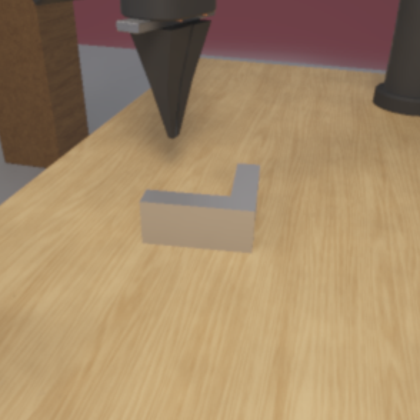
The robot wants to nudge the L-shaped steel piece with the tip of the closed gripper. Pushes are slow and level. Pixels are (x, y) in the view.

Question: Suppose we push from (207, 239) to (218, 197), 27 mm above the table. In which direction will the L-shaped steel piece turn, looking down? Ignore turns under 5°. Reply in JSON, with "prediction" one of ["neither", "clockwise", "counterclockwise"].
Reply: {"prediction": "neither"}
